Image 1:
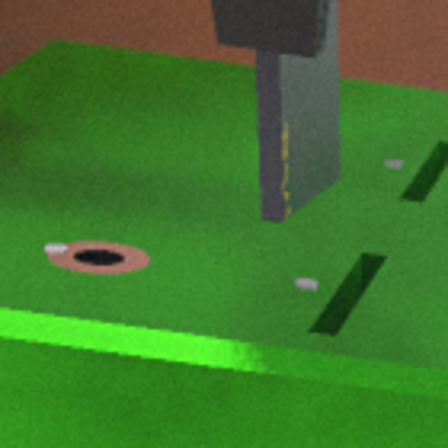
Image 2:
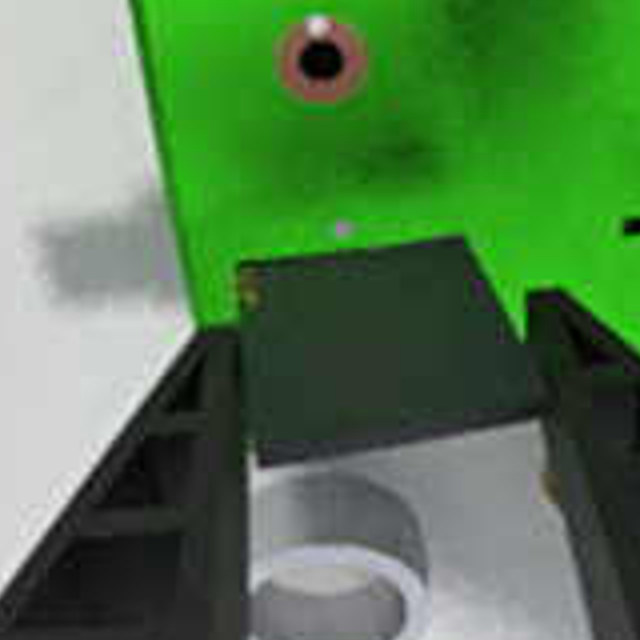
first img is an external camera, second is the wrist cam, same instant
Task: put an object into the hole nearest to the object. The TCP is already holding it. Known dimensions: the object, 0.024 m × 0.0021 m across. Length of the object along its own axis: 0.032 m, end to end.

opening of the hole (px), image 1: [349, 292]
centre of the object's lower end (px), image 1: [303, 199]
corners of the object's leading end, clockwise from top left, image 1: [261, 221], [319, 179], [340, 179], [284, 222]
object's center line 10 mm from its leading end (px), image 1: [299, 87]
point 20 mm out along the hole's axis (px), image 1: [361, 76]
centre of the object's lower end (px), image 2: [350, 259]
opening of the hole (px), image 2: [346, 259]
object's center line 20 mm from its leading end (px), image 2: [381, 358]
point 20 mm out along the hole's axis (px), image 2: [354, 369]
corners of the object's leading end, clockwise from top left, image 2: [233, 269], [463, 231], [464, 249], [236, 287]
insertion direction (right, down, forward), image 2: [-0.08, -0.49, 0.87]
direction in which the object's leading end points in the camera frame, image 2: [-0.18, -0.39, 0.91]
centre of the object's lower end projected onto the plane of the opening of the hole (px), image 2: [347, 220]
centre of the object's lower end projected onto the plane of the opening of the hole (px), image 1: [299, 283]
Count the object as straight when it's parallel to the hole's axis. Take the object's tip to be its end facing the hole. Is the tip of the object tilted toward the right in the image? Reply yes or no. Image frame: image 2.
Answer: no
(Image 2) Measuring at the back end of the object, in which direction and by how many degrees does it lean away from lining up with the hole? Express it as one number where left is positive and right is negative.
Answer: -6°
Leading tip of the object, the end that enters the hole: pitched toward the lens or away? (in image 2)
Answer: Away
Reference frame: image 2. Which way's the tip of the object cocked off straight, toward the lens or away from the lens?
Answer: Away
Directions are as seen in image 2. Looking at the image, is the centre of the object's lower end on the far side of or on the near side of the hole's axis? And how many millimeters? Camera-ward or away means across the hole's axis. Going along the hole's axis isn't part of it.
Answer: near side, 4.9 mm
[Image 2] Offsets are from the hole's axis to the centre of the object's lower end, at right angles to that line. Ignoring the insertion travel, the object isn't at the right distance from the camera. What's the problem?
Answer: It's too close to the camera.
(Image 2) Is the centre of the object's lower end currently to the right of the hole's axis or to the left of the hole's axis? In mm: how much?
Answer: right, 0.4 mm
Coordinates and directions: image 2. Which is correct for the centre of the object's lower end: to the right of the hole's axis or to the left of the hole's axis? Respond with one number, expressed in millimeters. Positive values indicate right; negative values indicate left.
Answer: 0.4
